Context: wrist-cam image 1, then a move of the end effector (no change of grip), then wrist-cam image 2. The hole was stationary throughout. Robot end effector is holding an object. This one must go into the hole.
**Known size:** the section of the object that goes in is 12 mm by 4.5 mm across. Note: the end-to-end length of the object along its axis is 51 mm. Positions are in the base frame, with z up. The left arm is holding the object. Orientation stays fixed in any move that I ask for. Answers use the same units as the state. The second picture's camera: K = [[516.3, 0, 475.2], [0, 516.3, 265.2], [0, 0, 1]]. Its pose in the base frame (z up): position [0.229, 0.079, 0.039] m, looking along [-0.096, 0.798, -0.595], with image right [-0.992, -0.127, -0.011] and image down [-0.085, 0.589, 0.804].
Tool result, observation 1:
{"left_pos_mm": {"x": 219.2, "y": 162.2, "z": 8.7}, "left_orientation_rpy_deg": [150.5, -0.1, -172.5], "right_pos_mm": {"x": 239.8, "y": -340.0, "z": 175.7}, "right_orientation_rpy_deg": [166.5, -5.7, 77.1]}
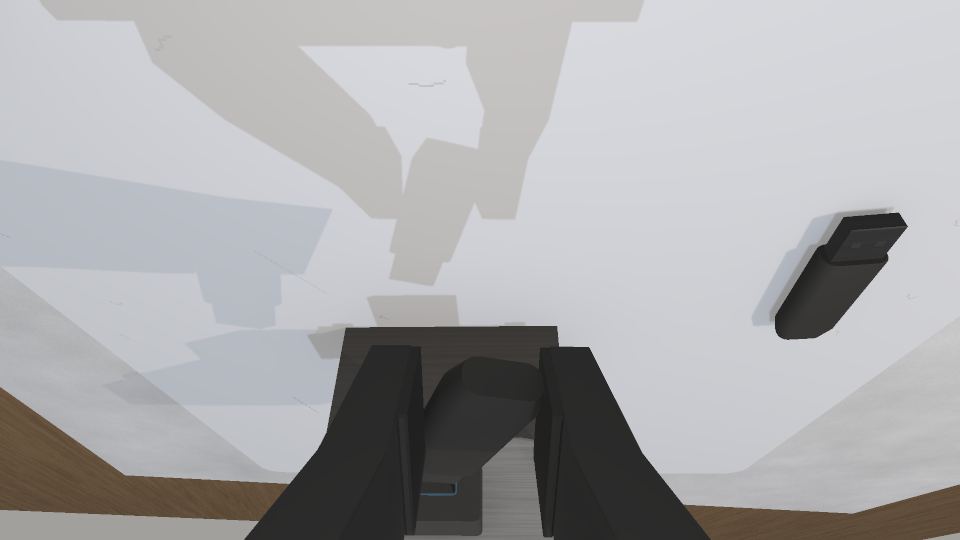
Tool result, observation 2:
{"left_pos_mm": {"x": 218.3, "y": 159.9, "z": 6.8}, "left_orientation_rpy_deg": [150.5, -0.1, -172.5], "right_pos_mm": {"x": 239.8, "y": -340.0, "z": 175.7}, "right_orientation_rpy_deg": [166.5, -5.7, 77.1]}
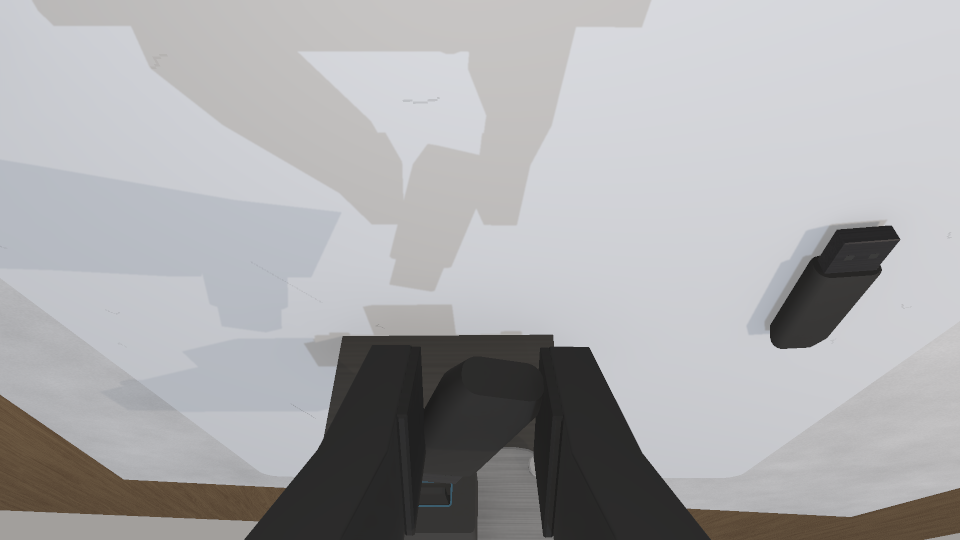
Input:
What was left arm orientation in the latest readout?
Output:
[150.5, -0.1, -172.5]
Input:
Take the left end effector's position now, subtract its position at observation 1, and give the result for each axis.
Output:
{"x": -0.9, "y": -2.3, "z": -1.9}
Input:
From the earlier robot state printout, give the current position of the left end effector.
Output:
{"x": 218.3, "y": 159.9, "z": 6.8}
